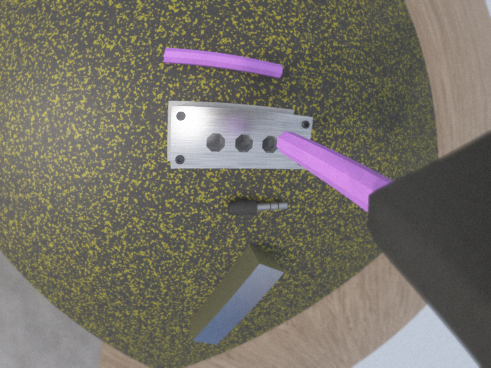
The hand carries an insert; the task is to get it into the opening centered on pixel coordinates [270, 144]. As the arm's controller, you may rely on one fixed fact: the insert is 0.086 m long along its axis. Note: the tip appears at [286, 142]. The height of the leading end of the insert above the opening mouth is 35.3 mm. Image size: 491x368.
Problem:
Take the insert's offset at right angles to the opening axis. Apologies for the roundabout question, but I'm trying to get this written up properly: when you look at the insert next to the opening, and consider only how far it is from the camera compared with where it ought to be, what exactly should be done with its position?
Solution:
Move it farther from the camera
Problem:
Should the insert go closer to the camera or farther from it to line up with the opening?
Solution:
Farther
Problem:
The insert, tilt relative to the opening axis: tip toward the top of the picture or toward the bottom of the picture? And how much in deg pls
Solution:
up, 4°
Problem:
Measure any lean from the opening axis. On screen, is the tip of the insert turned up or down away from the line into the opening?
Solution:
up
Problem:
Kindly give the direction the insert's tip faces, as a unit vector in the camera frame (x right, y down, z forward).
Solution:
[-0.31, -0.41, 0.86]
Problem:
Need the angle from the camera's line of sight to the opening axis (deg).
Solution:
24°
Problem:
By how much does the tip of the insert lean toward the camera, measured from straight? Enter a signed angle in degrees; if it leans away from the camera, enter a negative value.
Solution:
4°
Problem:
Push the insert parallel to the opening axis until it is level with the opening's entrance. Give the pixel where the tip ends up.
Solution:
[261, 133]
